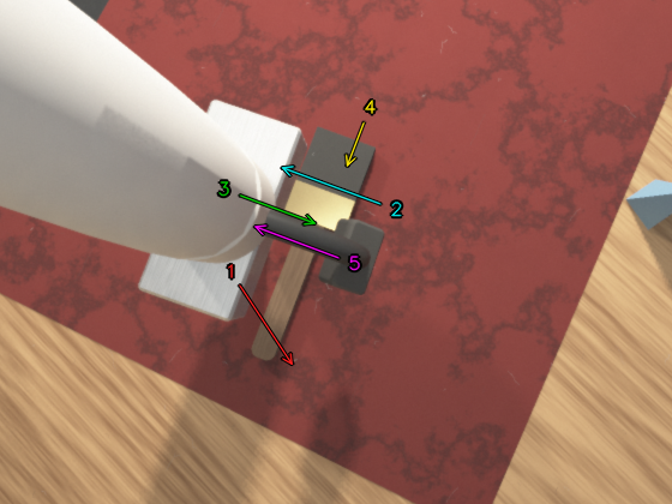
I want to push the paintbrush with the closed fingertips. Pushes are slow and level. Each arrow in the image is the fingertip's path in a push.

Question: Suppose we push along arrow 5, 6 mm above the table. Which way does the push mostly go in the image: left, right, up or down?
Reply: left

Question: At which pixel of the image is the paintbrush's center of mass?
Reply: [314, 222]

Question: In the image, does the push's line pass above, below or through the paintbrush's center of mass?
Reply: Below it

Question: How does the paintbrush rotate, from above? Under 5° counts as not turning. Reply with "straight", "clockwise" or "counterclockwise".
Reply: clockwise
